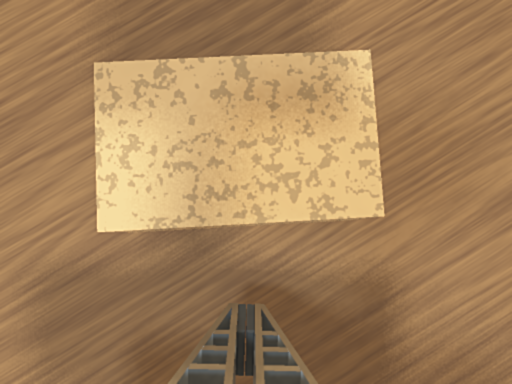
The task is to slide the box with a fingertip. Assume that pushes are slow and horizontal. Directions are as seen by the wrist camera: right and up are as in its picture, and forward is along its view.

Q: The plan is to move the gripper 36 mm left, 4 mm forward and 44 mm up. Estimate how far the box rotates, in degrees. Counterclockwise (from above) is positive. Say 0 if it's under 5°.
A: -25

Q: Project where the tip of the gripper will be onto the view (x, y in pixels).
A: (134, 182)

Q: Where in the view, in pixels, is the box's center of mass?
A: (239, 152)

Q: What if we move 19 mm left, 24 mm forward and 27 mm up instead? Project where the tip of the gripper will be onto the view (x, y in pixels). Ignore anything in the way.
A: (194, 231)

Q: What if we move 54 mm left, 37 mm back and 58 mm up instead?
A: (1, 116)
